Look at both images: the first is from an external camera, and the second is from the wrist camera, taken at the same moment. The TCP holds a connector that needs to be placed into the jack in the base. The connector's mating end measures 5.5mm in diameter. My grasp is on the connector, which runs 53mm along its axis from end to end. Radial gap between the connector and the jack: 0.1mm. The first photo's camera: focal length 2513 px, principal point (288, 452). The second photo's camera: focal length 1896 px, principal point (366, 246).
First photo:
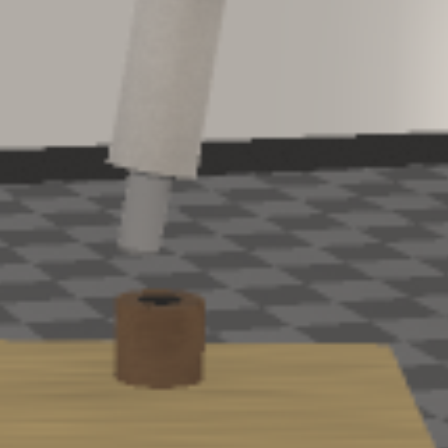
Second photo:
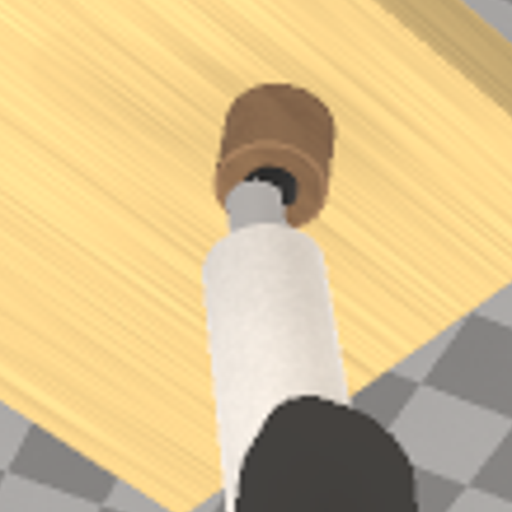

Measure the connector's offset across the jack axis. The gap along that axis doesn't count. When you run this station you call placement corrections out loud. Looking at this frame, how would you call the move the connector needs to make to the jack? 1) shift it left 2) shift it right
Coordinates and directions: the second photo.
2

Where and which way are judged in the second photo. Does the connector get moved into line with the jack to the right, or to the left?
right

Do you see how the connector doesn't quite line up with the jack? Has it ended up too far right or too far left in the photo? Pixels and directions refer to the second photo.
It's ended up too far left.

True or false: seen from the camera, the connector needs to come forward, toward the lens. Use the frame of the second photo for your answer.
False

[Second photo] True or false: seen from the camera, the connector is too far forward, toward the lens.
True

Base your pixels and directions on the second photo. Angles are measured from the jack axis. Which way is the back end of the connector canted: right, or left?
It's canted right.

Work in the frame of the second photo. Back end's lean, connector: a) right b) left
a

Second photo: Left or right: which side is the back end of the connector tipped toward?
Right
